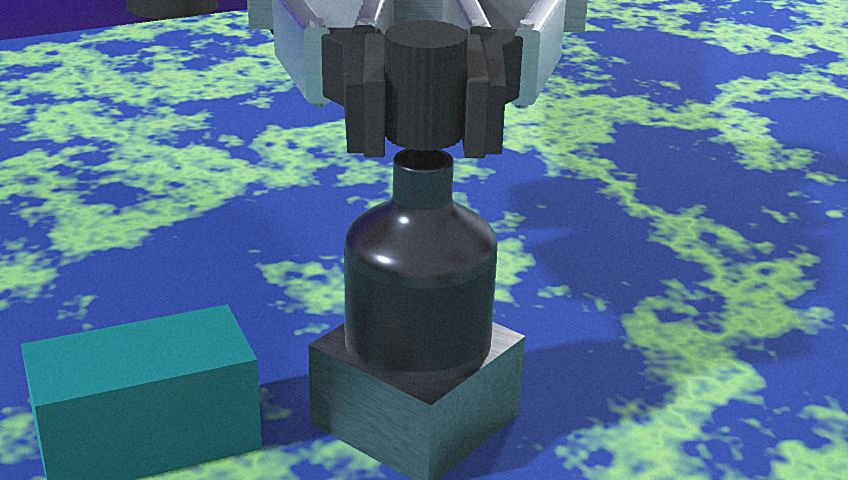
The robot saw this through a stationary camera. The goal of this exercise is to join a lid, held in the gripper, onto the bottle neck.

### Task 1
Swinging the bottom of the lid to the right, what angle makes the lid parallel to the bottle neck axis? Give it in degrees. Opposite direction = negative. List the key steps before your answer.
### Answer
Bottom at (424, 133)
30 mm back along its center line: (426, 36)
If it were straight, that would be at (427, 35)
The difference has a component of 0.8 px to the left
At about 3.56 px/mm, that's 0.8 / 3.56 = 0.2 mm
Its back end leans asin(0.2 / 30) = 0° that way
Answer: 0
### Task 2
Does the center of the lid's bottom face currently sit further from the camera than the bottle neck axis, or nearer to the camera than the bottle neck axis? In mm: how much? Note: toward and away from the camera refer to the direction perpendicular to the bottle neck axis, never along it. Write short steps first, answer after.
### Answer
Bottom at (424, 133), bottle neck at (423, 158)
Gap along the axis ≈ 5.0 mm
Pushed straight on, it lands at (423, 149)
Its miss has a component of 9.0 px further from the camera
Scale that way ≈ 1.38 px/mm
Offset = 9.0 / 1.38 = 6.5 mm
Answer: Further, 6.5 mm
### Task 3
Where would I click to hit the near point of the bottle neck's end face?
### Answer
(423, 171)
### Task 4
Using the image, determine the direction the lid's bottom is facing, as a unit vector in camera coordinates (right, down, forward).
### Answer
[-0.02, 0.86, 0.50]
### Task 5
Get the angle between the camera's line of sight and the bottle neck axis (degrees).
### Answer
66°
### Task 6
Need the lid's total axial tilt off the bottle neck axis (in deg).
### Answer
2°
